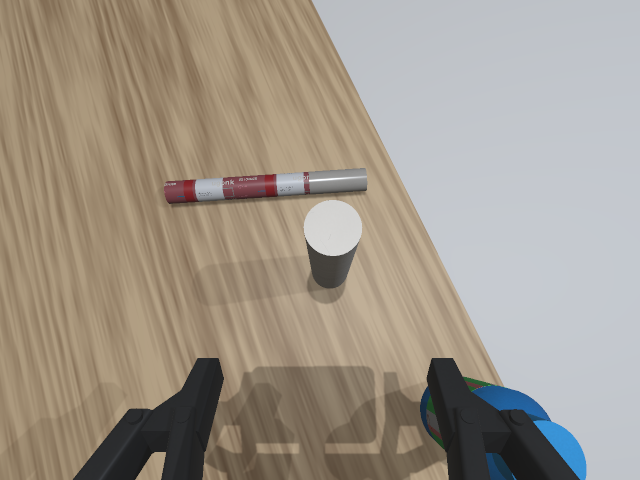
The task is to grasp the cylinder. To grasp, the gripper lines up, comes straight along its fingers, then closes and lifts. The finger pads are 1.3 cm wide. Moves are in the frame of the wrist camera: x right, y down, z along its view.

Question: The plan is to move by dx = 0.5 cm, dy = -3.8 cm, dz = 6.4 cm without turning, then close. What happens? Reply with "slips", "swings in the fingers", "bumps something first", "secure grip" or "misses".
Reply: secure grip
